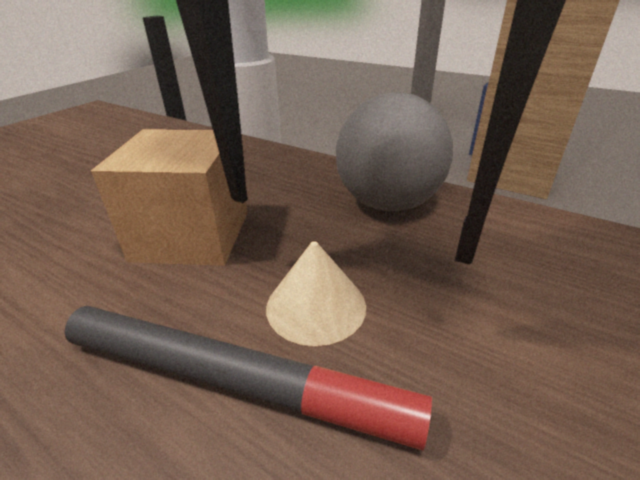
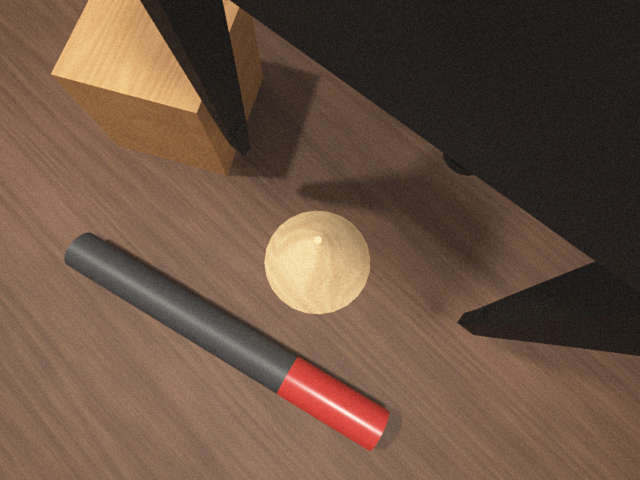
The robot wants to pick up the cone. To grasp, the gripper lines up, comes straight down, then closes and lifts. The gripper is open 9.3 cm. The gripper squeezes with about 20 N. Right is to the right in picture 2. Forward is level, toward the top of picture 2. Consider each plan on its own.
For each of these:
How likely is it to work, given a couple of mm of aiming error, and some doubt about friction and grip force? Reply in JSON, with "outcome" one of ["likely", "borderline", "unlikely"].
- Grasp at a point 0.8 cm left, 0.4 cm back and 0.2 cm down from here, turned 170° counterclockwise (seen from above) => {"outcome": "unlikely"}
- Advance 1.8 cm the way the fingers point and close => {"outcome": "unlikely"}
